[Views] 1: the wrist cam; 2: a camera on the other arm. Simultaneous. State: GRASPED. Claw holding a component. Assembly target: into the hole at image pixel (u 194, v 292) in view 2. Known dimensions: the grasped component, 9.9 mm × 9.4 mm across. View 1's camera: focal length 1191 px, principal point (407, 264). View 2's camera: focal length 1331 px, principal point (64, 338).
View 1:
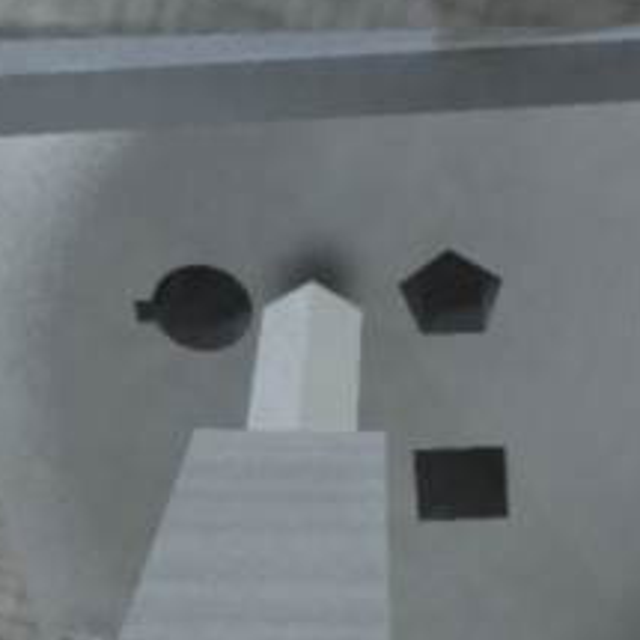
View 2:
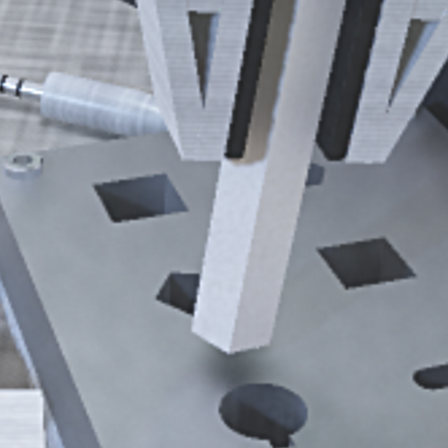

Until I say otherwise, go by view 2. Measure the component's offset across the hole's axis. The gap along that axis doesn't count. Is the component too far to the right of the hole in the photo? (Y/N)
Y
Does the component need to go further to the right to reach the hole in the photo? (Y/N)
N
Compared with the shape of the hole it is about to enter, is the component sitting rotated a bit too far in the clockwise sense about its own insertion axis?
Yes
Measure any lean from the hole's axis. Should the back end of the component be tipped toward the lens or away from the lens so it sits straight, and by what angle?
Toward the lens, 3.3°
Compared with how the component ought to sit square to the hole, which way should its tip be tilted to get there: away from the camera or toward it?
Away from the camera
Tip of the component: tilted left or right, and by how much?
Left by 7.0°
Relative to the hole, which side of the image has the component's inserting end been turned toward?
Left
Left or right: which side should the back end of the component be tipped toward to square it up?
Left
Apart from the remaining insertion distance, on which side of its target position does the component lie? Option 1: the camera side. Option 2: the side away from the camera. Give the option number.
1
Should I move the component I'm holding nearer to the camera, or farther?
I should move it farther.
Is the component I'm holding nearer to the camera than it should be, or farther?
It's nearer than it should be.
